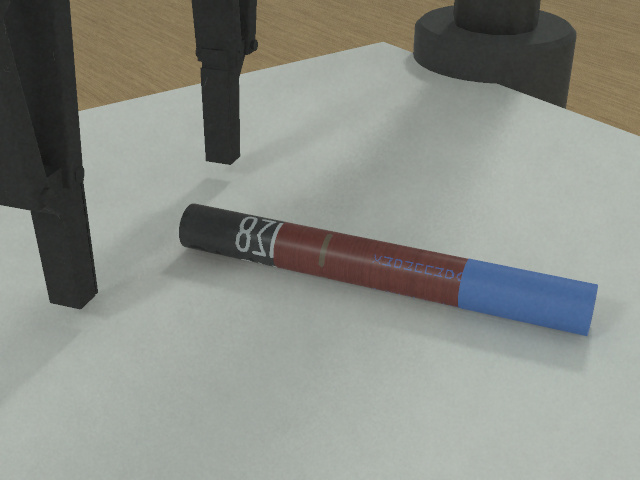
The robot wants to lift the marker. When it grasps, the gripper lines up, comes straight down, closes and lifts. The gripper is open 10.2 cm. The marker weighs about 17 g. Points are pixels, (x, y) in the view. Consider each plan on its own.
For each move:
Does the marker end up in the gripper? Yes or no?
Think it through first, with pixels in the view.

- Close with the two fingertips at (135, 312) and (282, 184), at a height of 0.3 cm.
Way in: clear.
The fingers overlap it by 1.3 cm from their tips.
Width at the pads: 1.5 cm
Once gripped, the pads press on it head-on.
Weight: about 17 g
Center of mass: (377, 264), 6.1 cm horizontally from the middle of where it's gripped
The pads can hold that.
Answer: Yes

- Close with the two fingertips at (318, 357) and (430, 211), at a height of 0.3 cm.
Way in: clear.
The fingers overlap it by 1.3 cm from their tips.
Width at the pads: 1.6 cm
Once gripped, the pads press on it head-on.
Weight: about 17 g
Center of mass: (377, 264), 0.1 cm horizontally from the middle of where it's gripped
The pads can hold that.
Answer: Yes

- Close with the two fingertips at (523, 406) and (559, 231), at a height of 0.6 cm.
Way in: clear.
The fingers overlap it by 1.0 cm from their tips.
Width at the pads: 1.6 cm
Once gripped, the pads press on it head-on.
Weight: about 17 g
Center of mass: (377, 264), 5.5 cm horizontally from the middle of where it's gripped
The pads can hold that.
Answer: Yes

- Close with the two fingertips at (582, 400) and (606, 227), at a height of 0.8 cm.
Way in: clear.
The fingers overlap it by 0.8 cm from their tips.
Width at the pads: 1.5 cm
Once gripped, the pads press on it about 5° from head-on.
Weight: about 17 g
Center of mass: (377, 264), 6.8 cm horizontally from the middle of where it's gripped
The pads can hold that.
Answer: Yes

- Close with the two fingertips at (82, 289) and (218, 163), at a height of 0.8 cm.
Way in: clear.
Between the pads: nothing. They close 0.7 cm to the side of it.
Answer: No
